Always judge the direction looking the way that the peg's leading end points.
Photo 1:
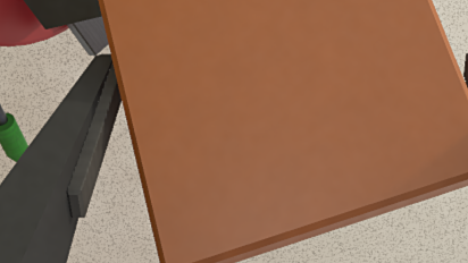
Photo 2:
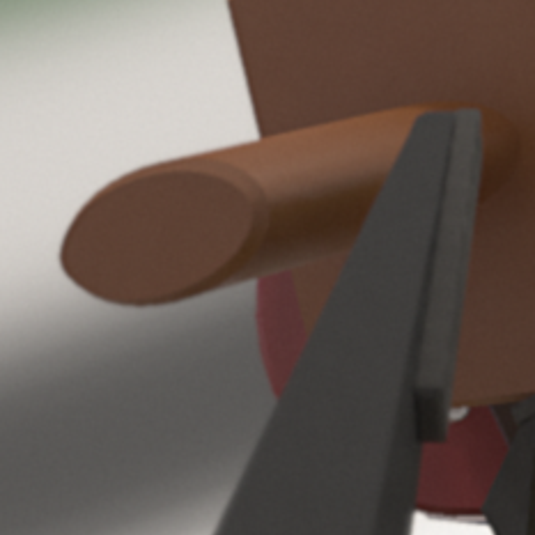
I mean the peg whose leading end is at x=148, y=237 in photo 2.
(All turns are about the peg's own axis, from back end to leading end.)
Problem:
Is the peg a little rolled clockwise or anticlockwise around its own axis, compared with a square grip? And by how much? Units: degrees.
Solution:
Anticlockwise, 17 degrees
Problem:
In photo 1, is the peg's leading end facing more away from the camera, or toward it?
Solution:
Away
